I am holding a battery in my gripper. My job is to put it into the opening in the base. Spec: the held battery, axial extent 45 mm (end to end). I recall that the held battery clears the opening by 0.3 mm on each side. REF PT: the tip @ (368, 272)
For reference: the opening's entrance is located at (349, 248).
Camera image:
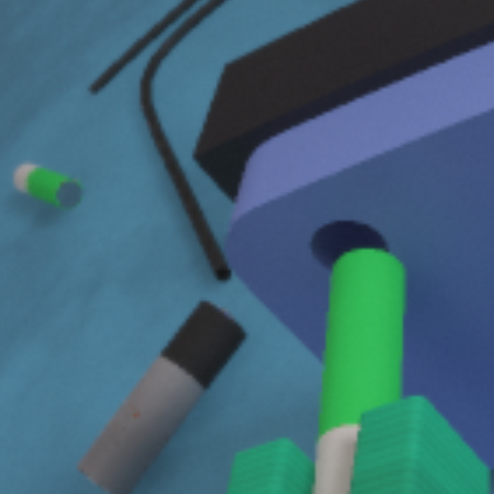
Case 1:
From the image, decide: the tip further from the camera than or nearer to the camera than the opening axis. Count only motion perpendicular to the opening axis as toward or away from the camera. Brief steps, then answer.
Tip at (368, 272), opening at (349, 248)
Gap along the axis ≈ 0.4 mm
Pushed straight in, it lands at (369, 270)
Its miss has a component of 18.2 px further from the camera
Scale that way ≈ 4.9 px/mm
Offset = 18.2 / 4.9 = 3.7 mm
=> further
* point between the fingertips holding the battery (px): (360, 462)
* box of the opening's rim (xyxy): [310, 220, 388, 275]
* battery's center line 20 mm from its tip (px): (361, 382)
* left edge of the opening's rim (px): (310, 242)
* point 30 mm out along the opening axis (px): (321, 418)
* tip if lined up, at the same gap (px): (349, 251)
